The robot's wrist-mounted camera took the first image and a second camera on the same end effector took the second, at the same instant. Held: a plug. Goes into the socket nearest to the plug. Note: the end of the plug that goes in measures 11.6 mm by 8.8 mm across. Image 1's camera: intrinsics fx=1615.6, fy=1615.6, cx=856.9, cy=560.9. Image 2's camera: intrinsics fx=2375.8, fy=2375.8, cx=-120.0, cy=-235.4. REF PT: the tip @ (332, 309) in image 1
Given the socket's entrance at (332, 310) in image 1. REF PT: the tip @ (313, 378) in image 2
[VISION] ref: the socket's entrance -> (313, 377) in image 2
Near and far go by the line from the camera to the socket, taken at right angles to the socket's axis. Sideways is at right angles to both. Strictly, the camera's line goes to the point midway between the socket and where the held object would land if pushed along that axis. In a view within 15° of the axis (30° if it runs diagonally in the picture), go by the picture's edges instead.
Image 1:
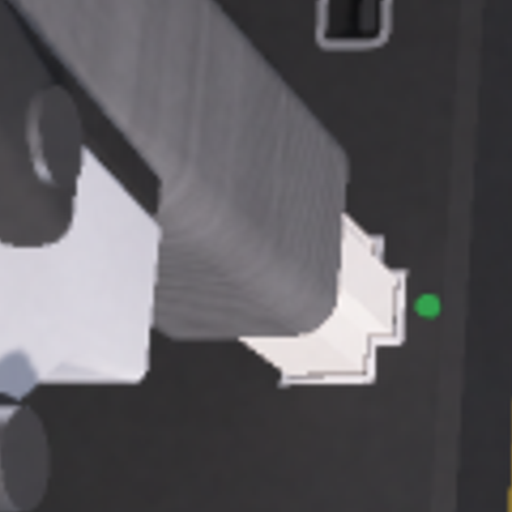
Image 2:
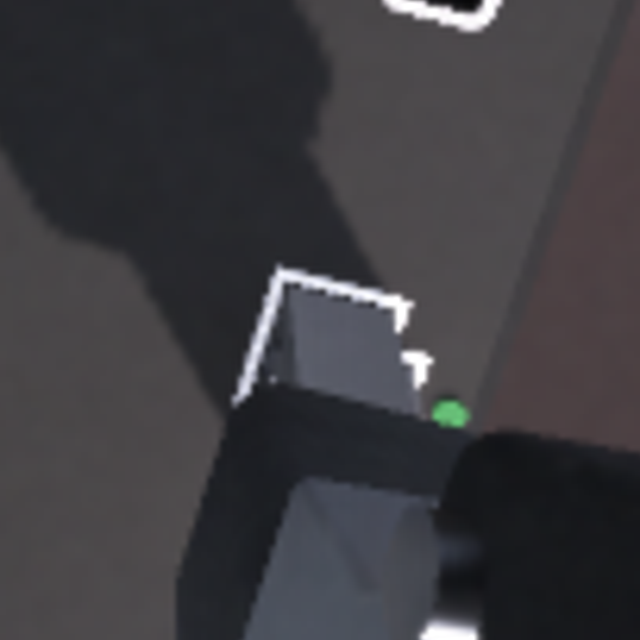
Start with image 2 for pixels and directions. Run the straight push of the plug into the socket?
Yes. It's lined up and straight, so slide it straight in.

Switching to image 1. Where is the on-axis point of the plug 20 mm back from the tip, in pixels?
(220, 210)

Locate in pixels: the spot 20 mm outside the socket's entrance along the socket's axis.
(221, 211)

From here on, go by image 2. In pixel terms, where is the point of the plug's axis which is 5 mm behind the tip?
(319, 424)

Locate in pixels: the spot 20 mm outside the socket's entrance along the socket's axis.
(339, 581)

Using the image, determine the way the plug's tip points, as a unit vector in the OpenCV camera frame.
[0.10, -0.29, 0.95]

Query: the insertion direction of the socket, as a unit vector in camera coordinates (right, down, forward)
[0.10, -0.29, 0.95]

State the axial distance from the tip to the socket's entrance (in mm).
0.2 mm

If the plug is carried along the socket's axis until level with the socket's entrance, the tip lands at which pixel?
(313, 377)

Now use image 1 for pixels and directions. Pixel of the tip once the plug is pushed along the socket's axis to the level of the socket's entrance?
(333, 310)
